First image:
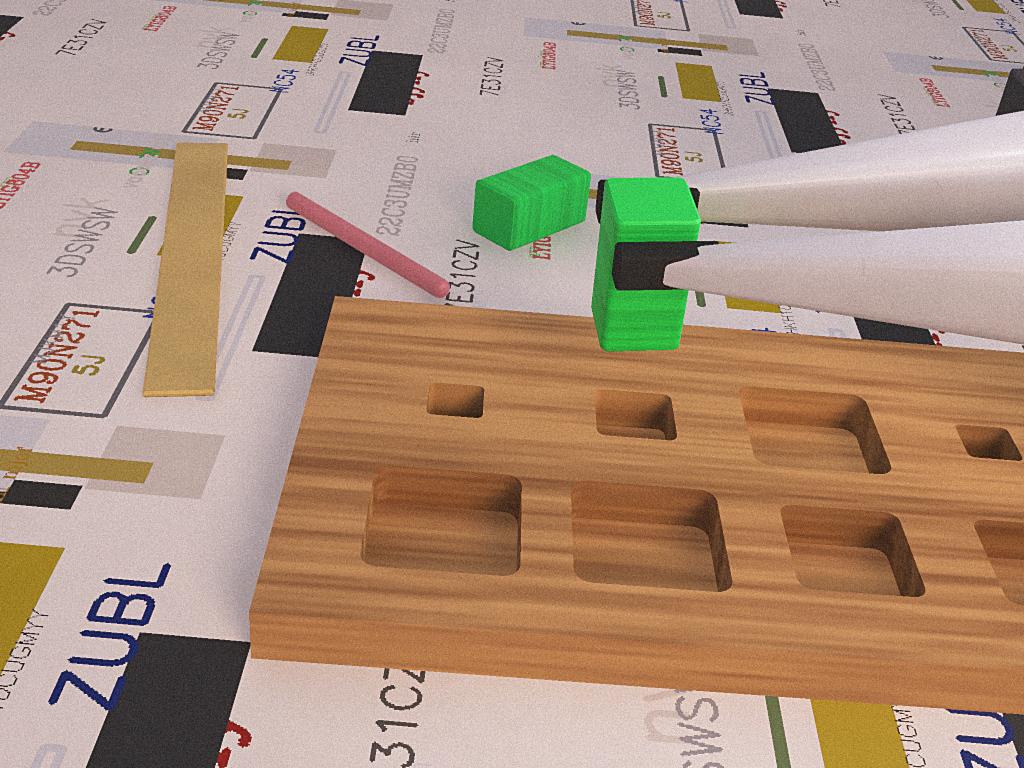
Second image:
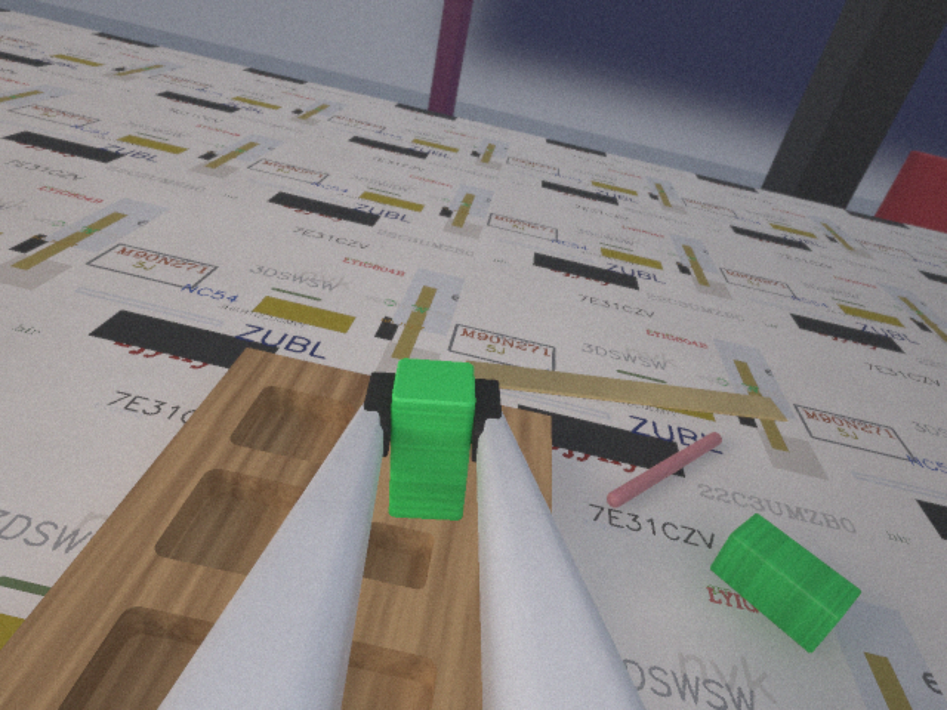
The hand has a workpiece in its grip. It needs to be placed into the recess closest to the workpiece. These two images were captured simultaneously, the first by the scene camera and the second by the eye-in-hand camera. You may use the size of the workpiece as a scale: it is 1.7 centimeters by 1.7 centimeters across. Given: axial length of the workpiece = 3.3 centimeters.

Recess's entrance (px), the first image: (634, 414)
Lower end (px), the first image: (634, 327)
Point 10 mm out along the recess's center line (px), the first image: (641, 377)
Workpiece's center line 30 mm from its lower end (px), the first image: (650, 210)
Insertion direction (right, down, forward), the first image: [-0.08, 0.83, 0.56]
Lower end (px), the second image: (427, 494)
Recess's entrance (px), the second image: (396, 553)
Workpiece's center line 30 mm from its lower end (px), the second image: (434, 389)
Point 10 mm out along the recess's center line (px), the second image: (401, 527)
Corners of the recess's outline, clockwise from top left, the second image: (370, 520), (435, 534), (424, 591), (352, 575)
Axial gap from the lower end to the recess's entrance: 20 mm
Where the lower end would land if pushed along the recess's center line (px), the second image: (415, 549)
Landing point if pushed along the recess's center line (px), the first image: (621, 401)
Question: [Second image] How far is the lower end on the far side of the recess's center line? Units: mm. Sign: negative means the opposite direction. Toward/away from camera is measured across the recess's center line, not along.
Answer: 3
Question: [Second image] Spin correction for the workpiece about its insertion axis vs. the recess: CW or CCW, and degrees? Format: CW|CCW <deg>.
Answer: CW 6.6
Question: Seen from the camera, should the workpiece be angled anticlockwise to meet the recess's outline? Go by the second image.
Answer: No
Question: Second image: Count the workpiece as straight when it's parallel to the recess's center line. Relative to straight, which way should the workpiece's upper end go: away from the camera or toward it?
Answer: Its upper end should go toward the camera.
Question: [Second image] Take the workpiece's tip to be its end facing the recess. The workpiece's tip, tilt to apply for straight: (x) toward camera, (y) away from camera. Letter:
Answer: y
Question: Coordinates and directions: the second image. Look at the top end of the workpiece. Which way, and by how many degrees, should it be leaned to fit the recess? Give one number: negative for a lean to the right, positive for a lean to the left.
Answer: -6.4°
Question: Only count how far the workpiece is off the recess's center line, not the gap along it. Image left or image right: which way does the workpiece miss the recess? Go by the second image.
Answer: Image right
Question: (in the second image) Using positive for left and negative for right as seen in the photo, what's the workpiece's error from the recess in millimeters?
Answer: -4 mm
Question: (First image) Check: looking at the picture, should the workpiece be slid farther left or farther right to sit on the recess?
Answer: Farther right
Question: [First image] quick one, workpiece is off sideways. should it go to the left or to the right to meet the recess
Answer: to the right
